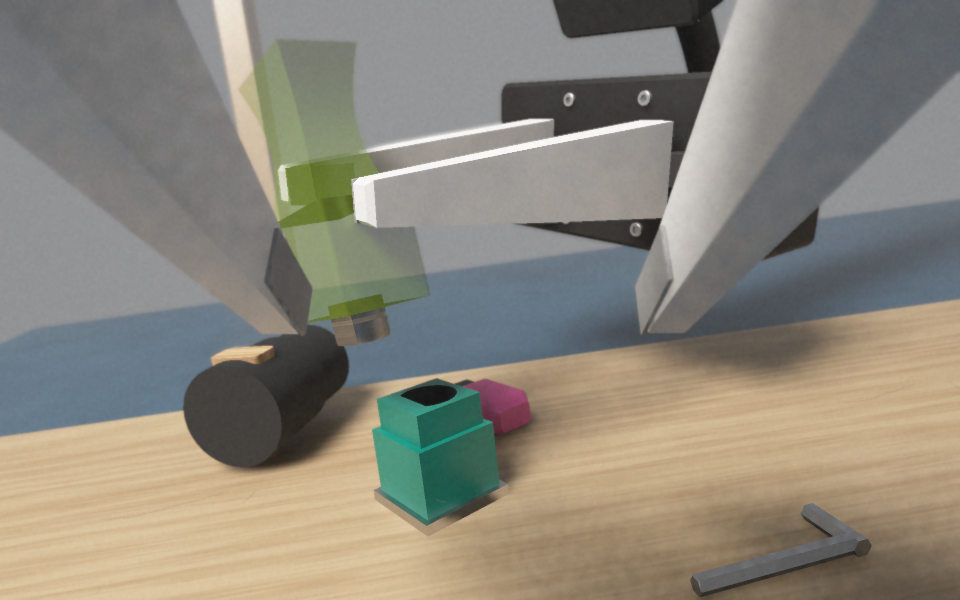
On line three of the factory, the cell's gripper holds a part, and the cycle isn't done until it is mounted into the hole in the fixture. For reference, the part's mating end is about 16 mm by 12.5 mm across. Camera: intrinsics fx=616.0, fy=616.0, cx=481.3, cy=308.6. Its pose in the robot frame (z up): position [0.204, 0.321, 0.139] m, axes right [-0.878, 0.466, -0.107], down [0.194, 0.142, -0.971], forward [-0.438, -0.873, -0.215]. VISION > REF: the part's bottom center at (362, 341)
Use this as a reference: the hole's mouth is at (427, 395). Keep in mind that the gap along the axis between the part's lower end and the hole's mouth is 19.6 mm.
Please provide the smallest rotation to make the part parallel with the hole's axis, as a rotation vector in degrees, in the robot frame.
[-10, -2, 0]
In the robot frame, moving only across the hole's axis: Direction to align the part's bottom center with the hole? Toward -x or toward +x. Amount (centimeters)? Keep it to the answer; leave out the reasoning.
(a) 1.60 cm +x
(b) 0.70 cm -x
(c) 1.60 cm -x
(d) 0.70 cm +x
c
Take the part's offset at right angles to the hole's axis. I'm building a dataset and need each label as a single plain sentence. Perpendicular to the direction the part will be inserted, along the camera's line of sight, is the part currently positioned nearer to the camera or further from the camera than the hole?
It is positioned nearer to the camera.
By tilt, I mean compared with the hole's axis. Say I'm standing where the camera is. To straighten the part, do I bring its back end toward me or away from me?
Toward
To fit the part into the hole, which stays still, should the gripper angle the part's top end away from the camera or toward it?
Angle the top end 9 degrees toward the camera.
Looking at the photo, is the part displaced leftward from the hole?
Yes
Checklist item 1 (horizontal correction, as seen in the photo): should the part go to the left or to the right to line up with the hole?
Right
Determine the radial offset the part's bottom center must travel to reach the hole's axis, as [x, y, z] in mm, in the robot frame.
[-16.0, 1.3, 0.0]
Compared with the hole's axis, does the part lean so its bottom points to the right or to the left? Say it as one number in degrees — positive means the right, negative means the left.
5
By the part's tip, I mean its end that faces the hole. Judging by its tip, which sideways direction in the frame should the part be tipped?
Left
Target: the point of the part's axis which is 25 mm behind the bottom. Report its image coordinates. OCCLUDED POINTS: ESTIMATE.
(340, 251)
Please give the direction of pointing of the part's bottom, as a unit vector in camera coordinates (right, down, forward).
[0.23, 0.97, 0.07]
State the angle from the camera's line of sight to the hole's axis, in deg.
70
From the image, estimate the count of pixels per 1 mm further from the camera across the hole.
1.2
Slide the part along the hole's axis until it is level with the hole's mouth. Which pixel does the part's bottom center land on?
(373, 408)
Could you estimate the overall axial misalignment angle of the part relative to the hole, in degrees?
11
